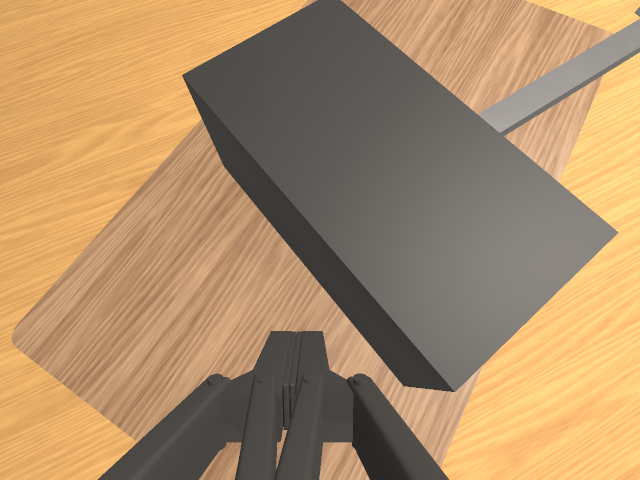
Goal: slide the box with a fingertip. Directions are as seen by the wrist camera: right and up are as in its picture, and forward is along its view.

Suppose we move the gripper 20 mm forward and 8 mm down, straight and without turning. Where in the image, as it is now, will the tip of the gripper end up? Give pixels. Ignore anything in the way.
(299, 352)

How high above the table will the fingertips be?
55 mm

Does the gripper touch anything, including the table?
No.
